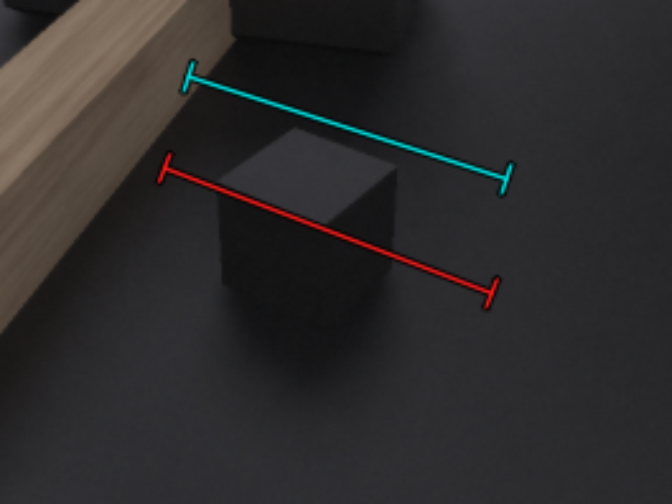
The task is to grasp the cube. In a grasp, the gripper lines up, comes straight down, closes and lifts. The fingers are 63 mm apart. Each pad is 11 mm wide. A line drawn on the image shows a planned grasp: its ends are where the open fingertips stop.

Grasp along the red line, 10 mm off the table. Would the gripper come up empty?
No.
